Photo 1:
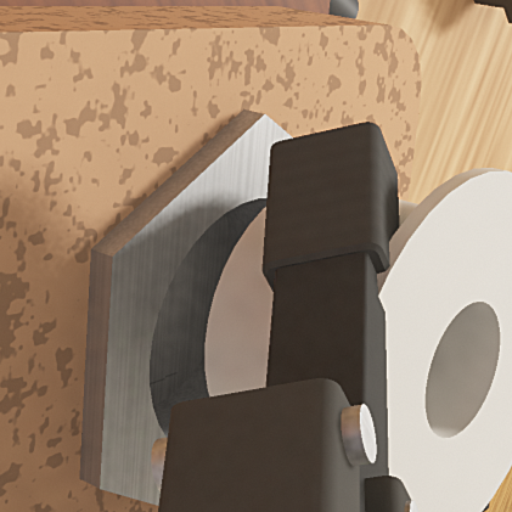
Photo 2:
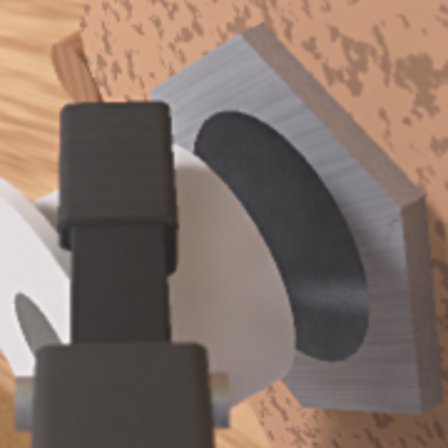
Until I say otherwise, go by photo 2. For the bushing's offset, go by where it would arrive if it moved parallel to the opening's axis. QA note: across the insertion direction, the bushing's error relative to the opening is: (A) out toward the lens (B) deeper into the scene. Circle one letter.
B
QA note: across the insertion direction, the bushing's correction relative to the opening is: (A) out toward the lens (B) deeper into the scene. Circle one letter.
A
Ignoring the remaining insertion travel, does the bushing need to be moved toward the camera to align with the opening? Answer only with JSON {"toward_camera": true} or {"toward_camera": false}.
{"toward_camera": true}
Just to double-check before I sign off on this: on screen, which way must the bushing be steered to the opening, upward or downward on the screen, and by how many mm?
Downward, 1.1 mm
